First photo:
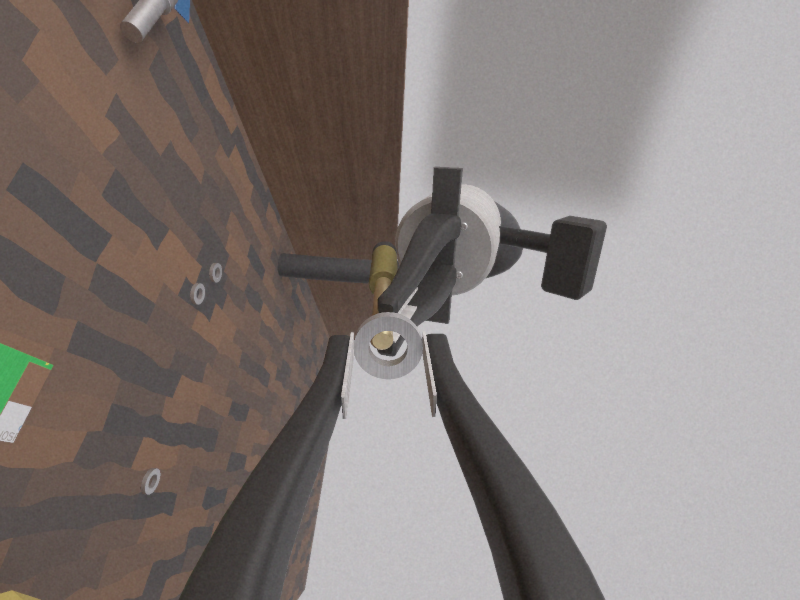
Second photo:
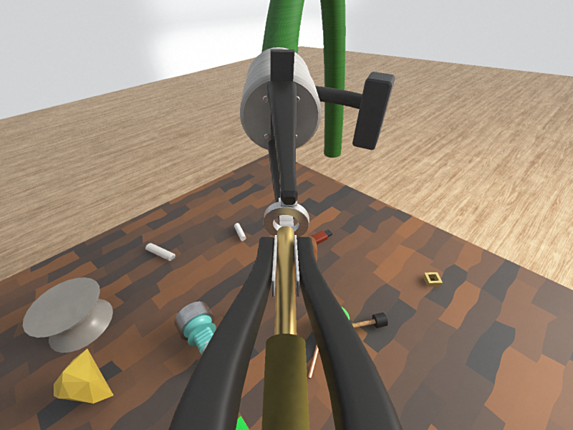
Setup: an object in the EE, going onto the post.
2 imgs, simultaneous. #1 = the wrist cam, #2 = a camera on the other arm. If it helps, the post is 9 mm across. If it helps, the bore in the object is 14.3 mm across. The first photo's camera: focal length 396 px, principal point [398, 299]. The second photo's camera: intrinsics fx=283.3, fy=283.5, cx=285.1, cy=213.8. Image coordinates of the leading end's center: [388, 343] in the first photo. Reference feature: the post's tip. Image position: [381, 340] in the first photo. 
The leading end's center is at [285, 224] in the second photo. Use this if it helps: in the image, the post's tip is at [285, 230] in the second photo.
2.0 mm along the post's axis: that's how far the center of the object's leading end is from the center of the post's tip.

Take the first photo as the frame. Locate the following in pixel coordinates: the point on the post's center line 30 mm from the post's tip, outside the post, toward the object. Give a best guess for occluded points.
[379, 388]
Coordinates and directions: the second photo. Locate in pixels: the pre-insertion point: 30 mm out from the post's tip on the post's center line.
[285, 195]
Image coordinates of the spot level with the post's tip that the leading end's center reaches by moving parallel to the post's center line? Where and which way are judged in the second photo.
[285, 227]
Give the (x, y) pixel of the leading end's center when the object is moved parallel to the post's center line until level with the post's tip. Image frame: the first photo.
[388, 340]
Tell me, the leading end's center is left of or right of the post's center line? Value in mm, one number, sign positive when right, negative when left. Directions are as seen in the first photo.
2.6
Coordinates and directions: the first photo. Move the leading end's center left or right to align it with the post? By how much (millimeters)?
2.6 mm left
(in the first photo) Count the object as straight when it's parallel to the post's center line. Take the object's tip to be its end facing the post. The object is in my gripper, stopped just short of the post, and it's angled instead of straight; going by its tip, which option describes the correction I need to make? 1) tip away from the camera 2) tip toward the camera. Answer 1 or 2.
2
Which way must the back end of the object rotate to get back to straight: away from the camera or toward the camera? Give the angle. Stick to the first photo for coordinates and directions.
Away from the camera, 4°
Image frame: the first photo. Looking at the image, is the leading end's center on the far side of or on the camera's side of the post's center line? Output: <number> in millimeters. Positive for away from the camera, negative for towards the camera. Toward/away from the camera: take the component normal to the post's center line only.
-0.2
